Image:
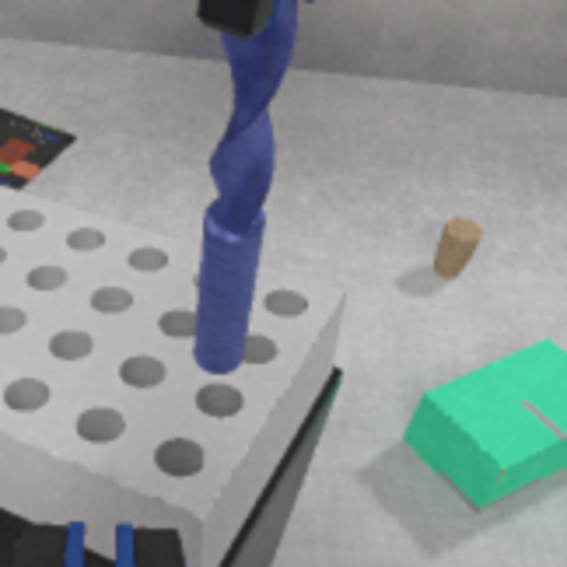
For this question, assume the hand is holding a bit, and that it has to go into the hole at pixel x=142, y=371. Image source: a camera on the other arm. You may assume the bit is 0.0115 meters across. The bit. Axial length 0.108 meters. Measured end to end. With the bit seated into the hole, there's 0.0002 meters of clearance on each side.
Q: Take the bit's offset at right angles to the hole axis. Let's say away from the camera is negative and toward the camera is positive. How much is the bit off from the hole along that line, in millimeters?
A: +13.2 mm
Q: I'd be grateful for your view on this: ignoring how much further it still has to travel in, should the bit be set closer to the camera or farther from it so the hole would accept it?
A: farther
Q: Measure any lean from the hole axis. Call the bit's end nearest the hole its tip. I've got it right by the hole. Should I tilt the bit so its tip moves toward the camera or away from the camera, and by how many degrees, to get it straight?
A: Tip toward the camera, 15°
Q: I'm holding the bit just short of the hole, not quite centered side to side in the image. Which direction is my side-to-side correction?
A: Leftward.
